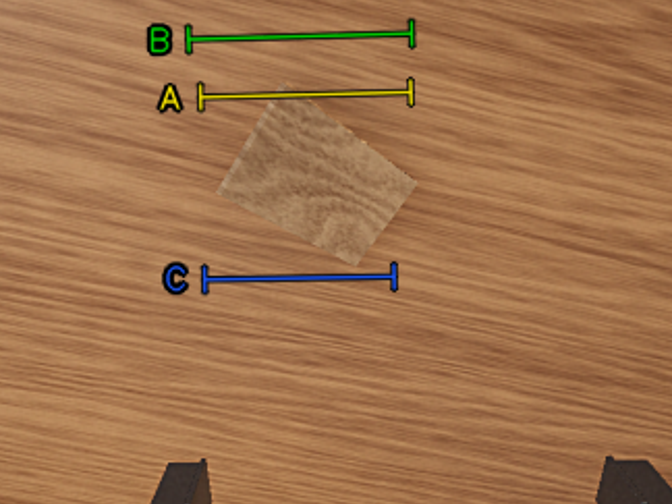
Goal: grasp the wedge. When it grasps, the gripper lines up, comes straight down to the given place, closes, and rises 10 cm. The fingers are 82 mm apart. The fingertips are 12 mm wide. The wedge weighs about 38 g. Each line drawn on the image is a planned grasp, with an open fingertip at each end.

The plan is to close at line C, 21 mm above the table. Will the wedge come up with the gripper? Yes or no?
No
